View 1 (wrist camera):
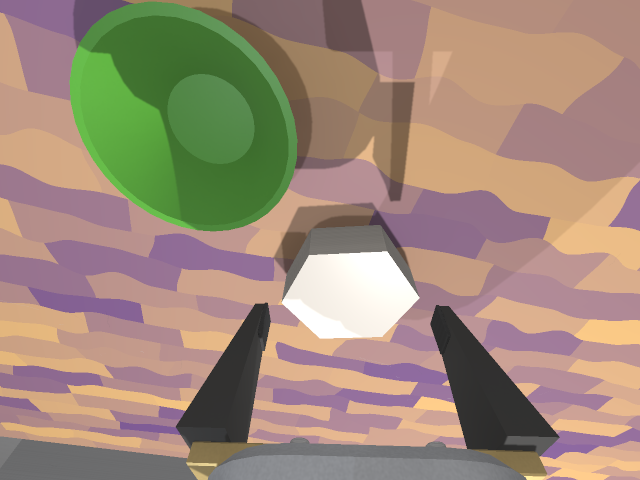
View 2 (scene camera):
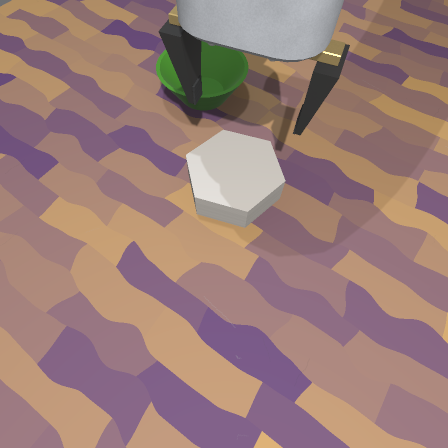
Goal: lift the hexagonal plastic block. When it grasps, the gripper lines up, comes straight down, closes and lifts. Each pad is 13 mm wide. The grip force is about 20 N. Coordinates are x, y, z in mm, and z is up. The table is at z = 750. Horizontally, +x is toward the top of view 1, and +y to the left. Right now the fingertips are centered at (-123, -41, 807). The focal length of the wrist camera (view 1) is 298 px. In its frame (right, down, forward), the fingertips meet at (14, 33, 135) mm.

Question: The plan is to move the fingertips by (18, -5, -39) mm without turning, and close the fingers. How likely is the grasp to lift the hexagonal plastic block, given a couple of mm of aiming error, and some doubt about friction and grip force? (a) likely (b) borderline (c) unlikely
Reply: c

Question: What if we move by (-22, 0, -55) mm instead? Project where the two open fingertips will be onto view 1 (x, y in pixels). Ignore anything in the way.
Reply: (287, 269) and (401, 271)

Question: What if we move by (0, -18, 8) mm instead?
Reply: (308, 327) and (481, 330)

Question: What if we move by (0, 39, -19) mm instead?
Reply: (199, 281) and (343, 282)

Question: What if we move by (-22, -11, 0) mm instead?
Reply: (294, 342) and (444, 344)

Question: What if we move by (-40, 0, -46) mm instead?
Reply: (287, 299) and (399, 301)

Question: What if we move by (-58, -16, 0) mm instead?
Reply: (307, 381) and (438, 384)

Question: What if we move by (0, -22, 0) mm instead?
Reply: (317, 313) and (481, 315)

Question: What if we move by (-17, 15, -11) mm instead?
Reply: (247, 316) and (389, 318)
